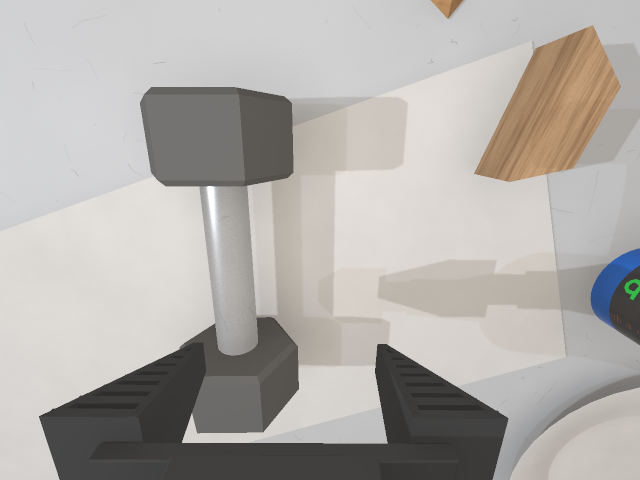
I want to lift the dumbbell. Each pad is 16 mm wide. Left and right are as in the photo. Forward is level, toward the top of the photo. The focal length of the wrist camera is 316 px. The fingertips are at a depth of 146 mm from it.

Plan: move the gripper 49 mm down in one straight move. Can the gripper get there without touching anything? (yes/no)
no

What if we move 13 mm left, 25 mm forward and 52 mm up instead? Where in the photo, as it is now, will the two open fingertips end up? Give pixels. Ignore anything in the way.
(83, 407) and (367, 409)

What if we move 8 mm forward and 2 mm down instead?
(204, 339) and (376, 340)

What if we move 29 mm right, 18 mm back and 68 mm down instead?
(284, 312) and (399, 313)

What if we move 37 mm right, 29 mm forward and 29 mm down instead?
(288, 272) and (439, 273)

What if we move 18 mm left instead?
(165, 357) and (337, 358)

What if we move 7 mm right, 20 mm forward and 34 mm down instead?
(233, 284) and (378, 286)

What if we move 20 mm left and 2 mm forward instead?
(160, 353) and (333, 354)

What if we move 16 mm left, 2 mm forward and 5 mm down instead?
(173, 346) and (340, 348)
